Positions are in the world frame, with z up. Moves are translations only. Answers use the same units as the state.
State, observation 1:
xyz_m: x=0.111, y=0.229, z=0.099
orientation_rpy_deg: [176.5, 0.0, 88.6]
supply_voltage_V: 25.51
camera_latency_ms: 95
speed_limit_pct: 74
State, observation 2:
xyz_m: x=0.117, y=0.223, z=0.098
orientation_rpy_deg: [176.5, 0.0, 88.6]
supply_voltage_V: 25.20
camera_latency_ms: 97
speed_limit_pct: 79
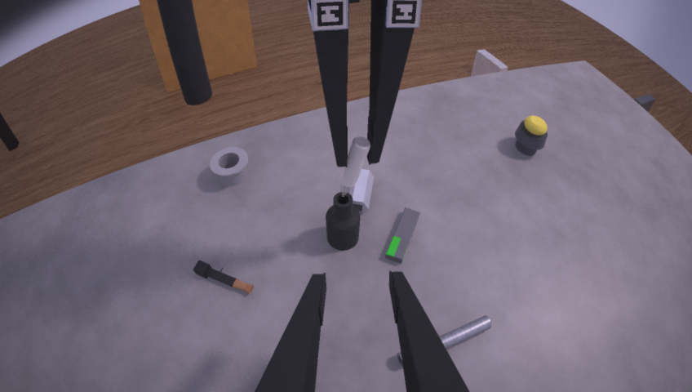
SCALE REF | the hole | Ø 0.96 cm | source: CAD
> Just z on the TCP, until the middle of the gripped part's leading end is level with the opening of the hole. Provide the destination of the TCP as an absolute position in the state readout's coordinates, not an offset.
x=0.117, y=0.223, z=0.088
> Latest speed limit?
79%
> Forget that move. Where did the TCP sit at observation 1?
x=0.111, y=0.229, z=0.099
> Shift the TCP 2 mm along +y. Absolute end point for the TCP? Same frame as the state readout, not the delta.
x=0.117, y=0.225, z=0.098
